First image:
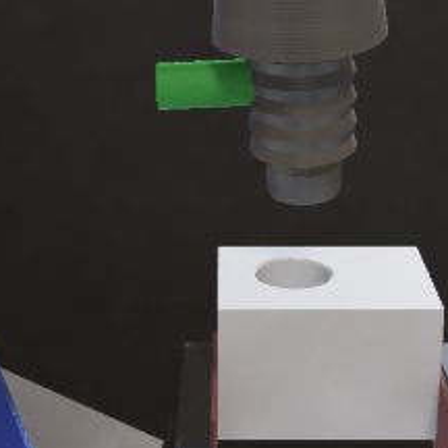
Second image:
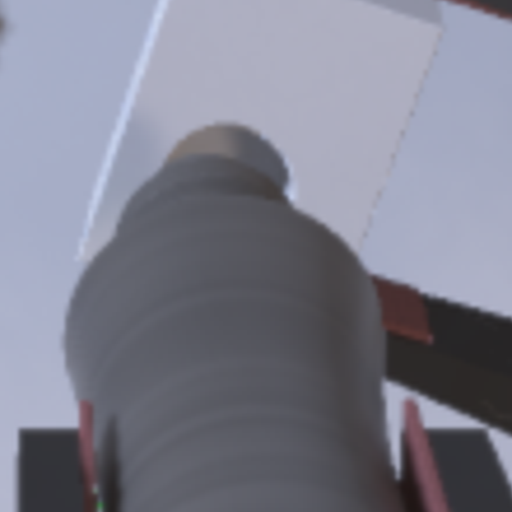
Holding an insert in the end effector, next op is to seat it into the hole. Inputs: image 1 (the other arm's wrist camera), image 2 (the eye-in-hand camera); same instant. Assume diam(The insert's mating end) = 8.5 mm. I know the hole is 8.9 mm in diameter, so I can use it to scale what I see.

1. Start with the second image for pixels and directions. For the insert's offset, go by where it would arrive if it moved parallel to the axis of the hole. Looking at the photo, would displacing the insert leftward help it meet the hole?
No
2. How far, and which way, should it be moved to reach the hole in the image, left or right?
1.5 mm right
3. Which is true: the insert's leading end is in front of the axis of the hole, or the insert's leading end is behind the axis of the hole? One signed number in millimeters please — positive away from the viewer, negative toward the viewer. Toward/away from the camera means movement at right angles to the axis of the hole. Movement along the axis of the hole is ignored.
-1.6
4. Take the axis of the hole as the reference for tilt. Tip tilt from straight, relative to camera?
5° toward the camera.
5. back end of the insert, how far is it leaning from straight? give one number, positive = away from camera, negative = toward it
+5°
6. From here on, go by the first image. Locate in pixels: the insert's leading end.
(304, 189)
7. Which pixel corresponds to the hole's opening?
(292, 272)
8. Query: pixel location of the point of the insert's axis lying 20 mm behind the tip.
(299, 22)
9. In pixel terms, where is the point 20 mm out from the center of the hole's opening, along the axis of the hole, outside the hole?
(296, 105)
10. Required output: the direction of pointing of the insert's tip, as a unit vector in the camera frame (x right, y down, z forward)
[0.06, 0.90, 0.44]
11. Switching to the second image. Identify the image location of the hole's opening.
(227, 188)
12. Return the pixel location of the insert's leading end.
(202, 208)
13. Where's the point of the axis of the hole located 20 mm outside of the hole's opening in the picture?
(217, 289)
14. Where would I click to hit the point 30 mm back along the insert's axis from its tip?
(237, 433)
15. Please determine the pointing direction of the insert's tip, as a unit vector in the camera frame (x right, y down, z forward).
[0.01, -0.38, 0.93]
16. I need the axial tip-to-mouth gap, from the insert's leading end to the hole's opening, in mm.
9.6 mm
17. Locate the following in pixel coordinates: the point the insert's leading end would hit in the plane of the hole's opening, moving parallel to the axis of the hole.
(207, 163)
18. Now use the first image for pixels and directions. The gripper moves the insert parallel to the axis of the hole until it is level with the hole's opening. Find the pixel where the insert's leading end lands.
(302, 266)
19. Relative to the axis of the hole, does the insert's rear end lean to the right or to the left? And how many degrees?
left, 3 degrees
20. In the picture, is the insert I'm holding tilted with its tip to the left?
No
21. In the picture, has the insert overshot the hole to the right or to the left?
It has overshot to the right.
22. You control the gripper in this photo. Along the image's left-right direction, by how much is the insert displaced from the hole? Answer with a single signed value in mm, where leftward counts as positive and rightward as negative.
-1.1 mm
